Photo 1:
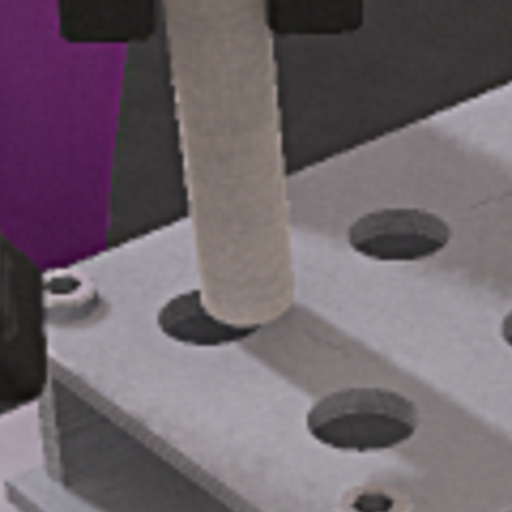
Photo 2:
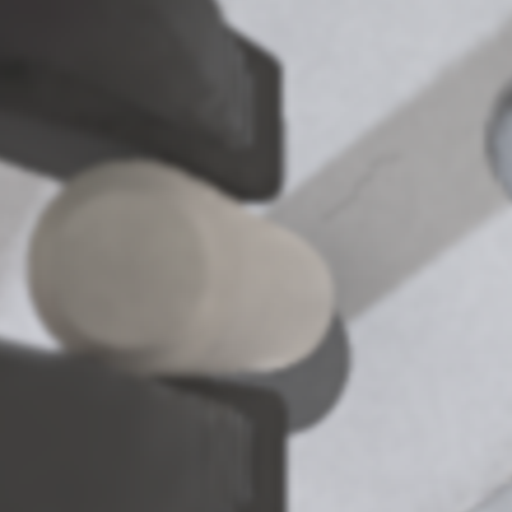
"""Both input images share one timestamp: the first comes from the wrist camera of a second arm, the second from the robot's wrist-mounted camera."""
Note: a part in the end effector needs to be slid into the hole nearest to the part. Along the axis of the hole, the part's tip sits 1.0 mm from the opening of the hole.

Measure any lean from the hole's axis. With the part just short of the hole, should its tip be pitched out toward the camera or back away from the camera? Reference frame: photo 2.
Out toward the camera
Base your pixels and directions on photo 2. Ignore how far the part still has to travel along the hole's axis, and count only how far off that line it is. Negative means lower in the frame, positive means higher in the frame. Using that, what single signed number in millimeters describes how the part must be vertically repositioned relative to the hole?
-3.4 mm
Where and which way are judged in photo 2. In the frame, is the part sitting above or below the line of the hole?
Above
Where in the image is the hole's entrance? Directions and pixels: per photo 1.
(210, 316)
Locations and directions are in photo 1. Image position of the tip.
(249, 303)
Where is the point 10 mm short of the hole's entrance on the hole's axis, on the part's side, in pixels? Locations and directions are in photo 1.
(204, 216)
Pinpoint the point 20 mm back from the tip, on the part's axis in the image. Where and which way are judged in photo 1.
(229, 121)
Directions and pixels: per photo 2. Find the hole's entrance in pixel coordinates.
(273, 358)
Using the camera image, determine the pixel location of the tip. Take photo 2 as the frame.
(264, 298)
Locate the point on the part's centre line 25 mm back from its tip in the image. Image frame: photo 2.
(222, 289)
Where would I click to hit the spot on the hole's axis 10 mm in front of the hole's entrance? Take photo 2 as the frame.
(226, 351)
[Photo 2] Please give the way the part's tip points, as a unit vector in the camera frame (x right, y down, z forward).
[-0.01, -0.05, 1.00]
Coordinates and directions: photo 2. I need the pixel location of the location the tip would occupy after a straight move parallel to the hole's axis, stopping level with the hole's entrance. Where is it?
(268, 299)
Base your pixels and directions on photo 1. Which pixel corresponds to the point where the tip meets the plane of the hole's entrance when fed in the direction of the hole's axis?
(249, 312)
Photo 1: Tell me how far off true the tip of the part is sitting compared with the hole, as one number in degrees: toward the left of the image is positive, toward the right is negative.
-2.5°
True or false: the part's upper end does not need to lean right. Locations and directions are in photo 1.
false
